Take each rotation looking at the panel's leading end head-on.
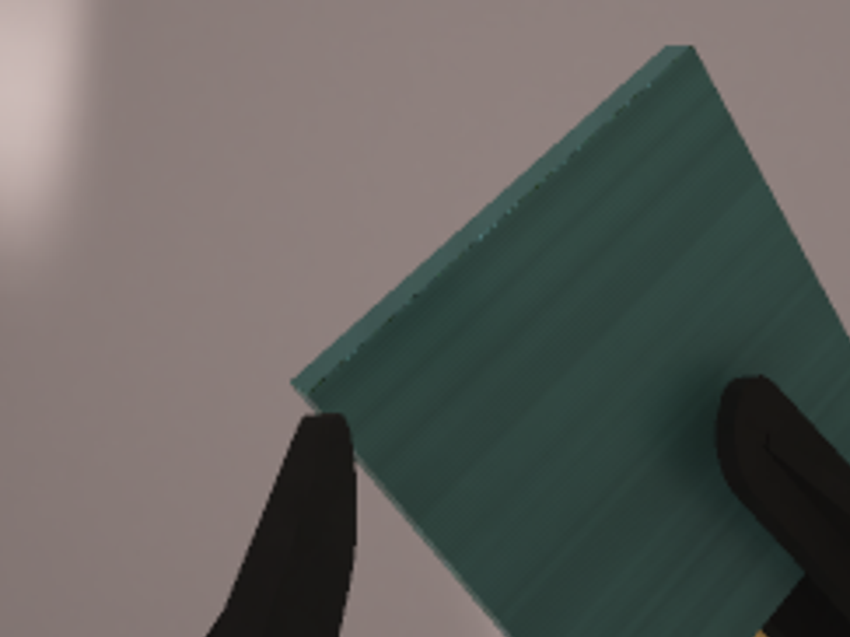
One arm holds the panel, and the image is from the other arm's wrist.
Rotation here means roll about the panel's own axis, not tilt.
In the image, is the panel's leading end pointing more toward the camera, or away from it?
toward

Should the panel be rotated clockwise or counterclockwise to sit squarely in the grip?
counterclockwise

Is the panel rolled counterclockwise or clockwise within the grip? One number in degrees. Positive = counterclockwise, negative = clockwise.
-25
